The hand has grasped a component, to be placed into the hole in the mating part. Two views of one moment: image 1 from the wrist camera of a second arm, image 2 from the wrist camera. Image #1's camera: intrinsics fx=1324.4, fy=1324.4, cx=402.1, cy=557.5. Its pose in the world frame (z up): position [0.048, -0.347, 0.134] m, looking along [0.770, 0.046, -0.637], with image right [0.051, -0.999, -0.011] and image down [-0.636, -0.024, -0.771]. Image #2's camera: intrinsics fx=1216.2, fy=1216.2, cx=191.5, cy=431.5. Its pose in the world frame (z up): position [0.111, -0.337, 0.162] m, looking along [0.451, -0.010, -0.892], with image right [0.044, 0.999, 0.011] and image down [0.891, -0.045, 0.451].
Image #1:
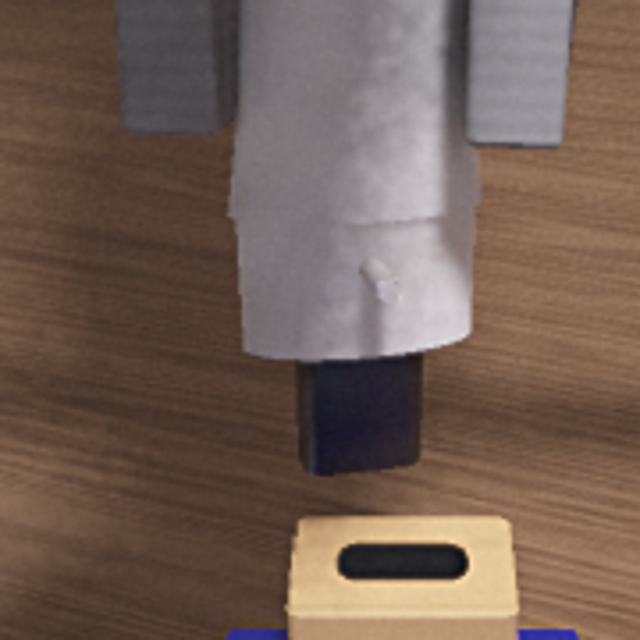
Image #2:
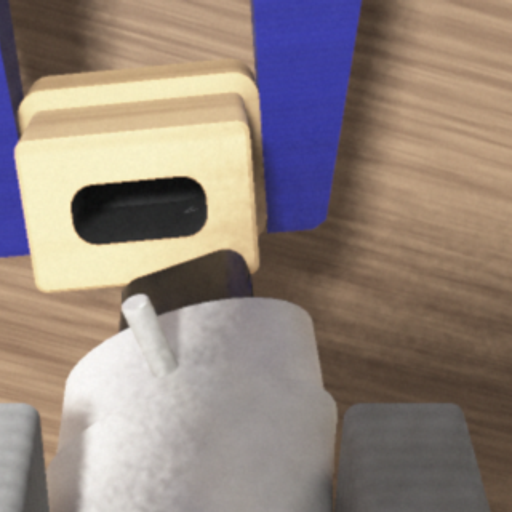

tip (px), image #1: [360, 461]
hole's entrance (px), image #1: [402, 561]
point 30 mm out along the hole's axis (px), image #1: [402, 267]
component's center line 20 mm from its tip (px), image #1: [358, 246]
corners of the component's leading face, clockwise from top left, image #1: [299, 457], [409, 445], [422, 465], [308, 478]
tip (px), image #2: [186, 284]
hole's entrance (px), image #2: [139, 210]
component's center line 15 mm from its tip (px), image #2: [187, 381]
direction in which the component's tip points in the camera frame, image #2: [-0.01, -0.58, 0.81]
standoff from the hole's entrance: 8.3 mm
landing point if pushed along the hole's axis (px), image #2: [186, 253]
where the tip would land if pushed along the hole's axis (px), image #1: [362, 532]

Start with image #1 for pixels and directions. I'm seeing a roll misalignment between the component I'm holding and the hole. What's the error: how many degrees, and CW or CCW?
15° CCW

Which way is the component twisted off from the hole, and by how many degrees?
Counterclockwise, 15°

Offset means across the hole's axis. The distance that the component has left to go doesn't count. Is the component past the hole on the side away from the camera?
Yes

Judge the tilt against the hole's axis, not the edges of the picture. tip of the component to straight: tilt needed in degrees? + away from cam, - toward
+9°

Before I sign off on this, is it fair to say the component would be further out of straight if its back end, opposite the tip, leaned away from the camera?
Yes

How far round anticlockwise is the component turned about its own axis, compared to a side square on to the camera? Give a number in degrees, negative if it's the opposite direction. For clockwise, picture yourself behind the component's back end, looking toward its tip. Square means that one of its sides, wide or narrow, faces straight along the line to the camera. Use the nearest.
+13

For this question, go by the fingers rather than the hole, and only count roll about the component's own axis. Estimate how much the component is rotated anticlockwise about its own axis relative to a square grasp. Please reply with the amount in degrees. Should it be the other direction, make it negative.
+21

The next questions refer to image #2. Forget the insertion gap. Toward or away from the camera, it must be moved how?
Toward the camera
